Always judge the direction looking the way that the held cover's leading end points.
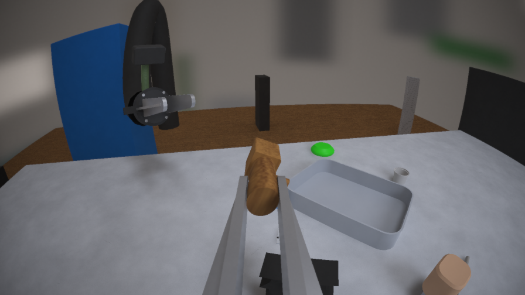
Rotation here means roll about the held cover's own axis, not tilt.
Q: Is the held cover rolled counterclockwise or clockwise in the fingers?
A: clockwise

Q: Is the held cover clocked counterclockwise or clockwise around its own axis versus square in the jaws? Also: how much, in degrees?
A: clockwise, 21°
